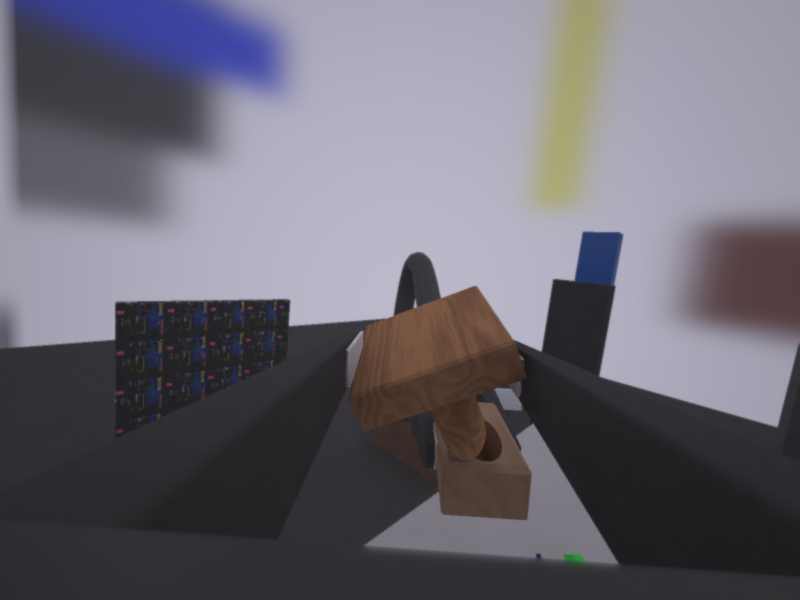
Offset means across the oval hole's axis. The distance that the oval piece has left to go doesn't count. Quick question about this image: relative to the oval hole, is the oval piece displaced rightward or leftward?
It's displaced leftward.
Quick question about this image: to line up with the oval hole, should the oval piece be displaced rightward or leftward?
It should be displaced rightward.
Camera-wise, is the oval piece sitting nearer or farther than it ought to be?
nearer
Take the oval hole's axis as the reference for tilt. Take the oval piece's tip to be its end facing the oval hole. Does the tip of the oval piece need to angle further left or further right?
Further left
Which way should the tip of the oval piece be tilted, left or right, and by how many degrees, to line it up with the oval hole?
Left, 20.5 degrees
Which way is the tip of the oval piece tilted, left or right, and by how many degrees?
Right, 20.5 degrees
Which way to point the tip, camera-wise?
Toward the camera.
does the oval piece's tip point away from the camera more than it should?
yes
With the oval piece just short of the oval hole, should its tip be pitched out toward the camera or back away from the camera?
Out toward the camera
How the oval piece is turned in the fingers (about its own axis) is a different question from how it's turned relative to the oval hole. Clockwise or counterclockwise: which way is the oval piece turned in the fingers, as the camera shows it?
counterclockwise
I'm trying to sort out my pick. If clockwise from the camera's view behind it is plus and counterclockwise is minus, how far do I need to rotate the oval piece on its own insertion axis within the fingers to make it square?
3.1°
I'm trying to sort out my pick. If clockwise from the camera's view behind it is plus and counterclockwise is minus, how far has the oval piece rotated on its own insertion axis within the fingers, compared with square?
-3.1°
